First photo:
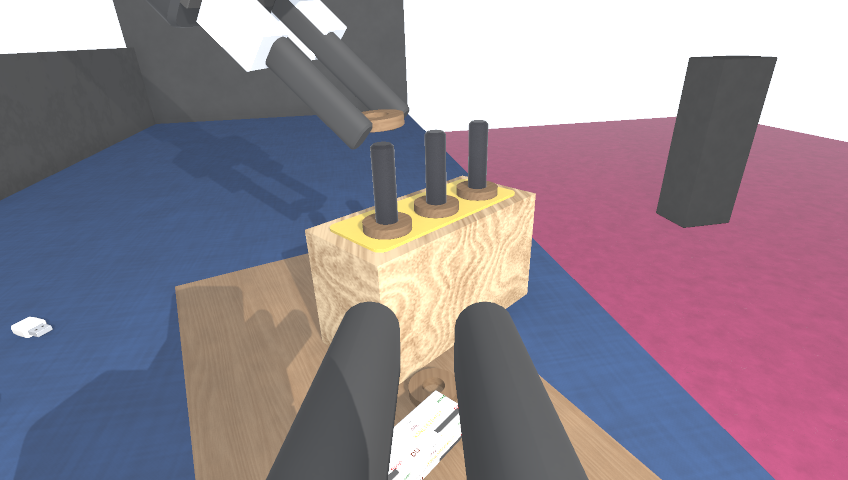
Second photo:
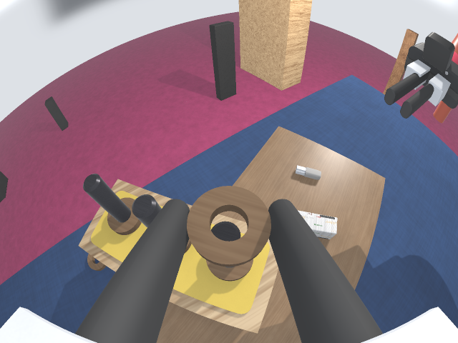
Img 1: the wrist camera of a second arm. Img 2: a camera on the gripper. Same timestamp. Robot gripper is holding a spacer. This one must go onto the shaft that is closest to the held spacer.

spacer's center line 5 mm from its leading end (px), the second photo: [229, 224]

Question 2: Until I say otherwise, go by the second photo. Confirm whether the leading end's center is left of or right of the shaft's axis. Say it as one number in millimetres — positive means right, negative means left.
3

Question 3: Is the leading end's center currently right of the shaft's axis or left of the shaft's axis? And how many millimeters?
right, 3 mm
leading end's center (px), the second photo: [229, 227]

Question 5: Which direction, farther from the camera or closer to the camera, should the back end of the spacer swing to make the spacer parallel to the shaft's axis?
farther

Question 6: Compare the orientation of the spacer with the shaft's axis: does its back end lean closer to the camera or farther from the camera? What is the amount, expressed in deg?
closer, 2°
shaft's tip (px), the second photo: [224, 234]
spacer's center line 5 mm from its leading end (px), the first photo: [376, 118]

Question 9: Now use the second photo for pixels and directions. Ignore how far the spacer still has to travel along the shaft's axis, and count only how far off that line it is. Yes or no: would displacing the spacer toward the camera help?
No

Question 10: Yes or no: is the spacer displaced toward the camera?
Yes
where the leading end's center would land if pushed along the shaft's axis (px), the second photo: [230, 235]
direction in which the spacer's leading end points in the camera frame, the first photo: [0.07, 0.89, 0.46]
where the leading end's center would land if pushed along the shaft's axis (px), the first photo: [378, 144]
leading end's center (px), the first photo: [377, 126]
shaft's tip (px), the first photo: [381, 143]
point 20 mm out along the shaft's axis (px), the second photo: [221, 219]
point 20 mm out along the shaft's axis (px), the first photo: [379, 112]

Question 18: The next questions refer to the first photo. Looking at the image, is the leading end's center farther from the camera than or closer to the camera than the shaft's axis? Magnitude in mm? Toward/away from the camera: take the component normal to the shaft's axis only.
closer, 2 mm

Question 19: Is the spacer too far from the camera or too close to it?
Too close to the camera, by 2 mm.
